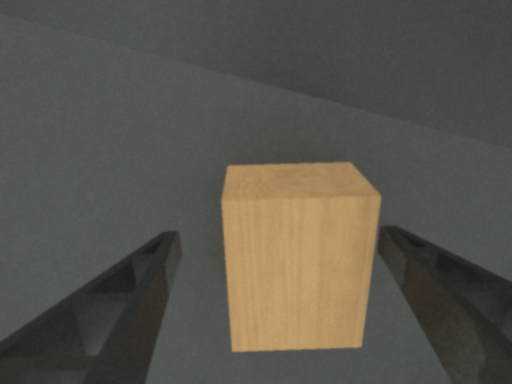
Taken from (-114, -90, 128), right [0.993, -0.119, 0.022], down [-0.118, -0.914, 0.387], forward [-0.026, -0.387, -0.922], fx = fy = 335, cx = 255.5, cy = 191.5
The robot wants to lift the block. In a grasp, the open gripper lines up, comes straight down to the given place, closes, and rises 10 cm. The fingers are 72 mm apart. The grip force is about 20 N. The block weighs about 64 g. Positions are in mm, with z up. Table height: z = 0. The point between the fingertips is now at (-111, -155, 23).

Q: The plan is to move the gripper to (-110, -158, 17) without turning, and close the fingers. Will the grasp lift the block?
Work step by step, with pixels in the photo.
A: Open fingertips: (189, 241) and (375, 236)
Their height above the table: 17 mm
Way in: clear.
The fingers overlap it by 18 mm from their tips.
Width at the pads: 49 mm
Once gripped, the pads press on it head-on.
Weight: about 64 g
Center of mass: (292, 254), 7 mm horizontally from the middle of where it's gripped
The pads can hold that.
Answer: Yes.

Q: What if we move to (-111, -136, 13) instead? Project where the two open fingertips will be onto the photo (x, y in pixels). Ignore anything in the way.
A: (175, 184) and (369, 180)

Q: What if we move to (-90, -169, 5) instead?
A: (244, 242) and (411, 238)
